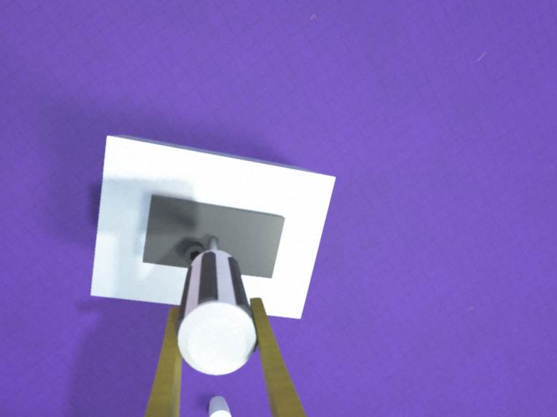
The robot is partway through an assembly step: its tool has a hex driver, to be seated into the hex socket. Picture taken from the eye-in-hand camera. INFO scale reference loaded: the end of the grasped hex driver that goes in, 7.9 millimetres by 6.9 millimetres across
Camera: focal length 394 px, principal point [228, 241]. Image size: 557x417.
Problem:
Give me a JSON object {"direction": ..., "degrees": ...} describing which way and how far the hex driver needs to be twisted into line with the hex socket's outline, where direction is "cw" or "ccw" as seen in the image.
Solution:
{"direction": "cw", "degrees": 16}
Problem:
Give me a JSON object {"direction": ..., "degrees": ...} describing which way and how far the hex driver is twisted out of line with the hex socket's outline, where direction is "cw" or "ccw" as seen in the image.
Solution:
{"direction": "ccw", "degrees": 16}
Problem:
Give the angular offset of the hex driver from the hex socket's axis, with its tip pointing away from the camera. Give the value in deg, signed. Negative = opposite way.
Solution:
5
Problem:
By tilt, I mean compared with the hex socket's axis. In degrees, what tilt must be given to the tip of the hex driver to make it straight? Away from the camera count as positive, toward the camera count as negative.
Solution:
-5°
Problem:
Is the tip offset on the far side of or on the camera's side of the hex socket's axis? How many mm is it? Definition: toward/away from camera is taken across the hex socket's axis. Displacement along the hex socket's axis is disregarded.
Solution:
10 mm to the camera's side
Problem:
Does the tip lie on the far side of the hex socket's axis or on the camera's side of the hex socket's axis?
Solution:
camera's side
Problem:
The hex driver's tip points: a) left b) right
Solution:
b
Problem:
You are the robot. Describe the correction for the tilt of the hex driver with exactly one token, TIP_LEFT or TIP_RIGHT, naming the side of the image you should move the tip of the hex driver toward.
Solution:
TIP_LEFT
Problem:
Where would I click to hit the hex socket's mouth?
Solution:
[195, 256]
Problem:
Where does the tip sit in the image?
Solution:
[213, 241]
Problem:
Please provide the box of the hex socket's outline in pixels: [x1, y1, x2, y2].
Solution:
[189, 250, 201, 262]
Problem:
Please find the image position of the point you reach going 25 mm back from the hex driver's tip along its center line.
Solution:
[213, 250]
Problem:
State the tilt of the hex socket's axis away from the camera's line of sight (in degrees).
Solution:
18
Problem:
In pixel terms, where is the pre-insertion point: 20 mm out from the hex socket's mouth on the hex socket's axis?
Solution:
[197, 266]
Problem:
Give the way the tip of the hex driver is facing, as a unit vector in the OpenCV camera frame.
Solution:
[-0.05, -0.21, 0.98]
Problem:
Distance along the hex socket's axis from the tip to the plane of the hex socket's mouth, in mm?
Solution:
10 mm
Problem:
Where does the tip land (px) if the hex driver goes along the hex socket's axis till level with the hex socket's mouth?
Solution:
[211, 237]
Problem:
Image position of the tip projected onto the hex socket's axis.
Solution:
[196, 261]
